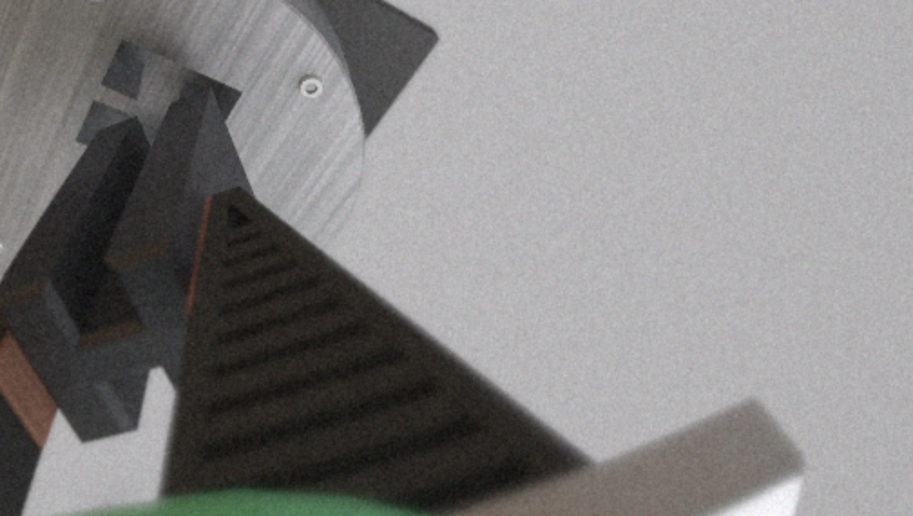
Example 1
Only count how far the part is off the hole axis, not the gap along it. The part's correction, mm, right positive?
-6 mm
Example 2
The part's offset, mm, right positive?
6 mm
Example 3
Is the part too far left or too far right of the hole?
right
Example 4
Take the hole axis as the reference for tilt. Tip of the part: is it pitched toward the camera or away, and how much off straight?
Away, 14.2°
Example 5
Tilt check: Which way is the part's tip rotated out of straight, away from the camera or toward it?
The tip is rotated 14.2° away from the camera.
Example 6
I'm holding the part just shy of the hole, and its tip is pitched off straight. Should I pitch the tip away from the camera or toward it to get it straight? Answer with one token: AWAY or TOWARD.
TOWARD
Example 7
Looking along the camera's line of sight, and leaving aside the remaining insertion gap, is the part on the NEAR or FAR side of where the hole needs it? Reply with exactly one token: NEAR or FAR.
FAR
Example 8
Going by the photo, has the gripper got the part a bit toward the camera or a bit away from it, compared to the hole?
A bit away from the camera, 2 mm.
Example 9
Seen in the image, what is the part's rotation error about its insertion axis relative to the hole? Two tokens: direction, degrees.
clockwise 41.5
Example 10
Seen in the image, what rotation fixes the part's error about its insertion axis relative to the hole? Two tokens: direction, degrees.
anticlockwise 41.5
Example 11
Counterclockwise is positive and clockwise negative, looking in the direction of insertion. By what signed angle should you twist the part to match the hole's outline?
+41.5°
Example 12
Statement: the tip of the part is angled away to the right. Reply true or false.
true
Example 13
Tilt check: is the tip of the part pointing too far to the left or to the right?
right
